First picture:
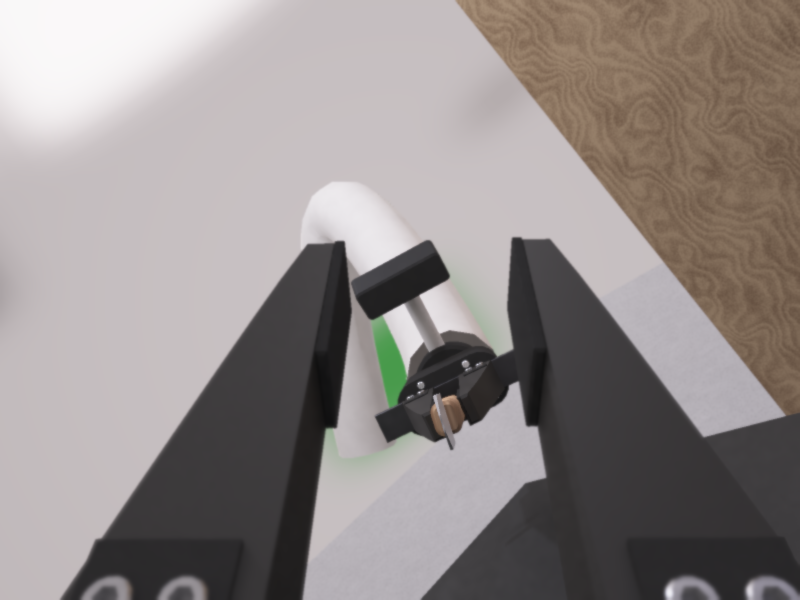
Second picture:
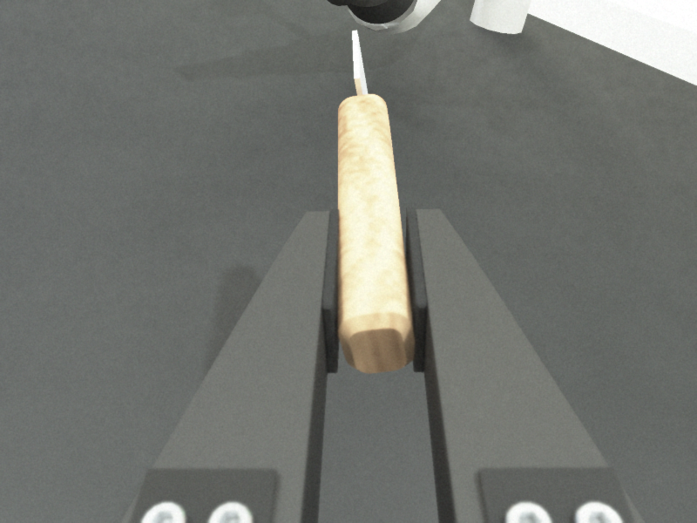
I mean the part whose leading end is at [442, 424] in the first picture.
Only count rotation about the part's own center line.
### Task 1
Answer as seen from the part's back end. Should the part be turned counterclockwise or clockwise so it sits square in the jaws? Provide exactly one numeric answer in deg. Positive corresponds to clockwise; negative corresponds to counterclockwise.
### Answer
8
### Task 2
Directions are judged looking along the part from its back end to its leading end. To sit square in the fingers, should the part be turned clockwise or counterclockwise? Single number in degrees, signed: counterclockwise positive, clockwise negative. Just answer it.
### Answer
-8
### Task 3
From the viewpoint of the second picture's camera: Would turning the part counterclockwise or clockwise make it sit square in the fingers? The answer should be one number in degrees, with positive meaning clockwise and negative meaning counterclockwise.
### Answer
8
